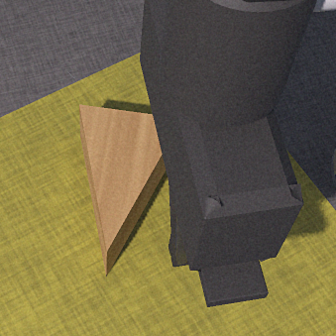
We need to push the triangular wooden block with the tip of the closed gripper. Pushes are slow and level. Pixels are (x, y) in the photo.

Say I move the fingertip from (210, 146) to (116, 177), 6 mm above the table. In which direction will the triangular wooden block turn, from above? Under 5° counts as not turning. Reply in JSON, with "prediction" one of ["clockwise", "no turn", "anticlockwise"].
{"prediction": "anticlockwise"}
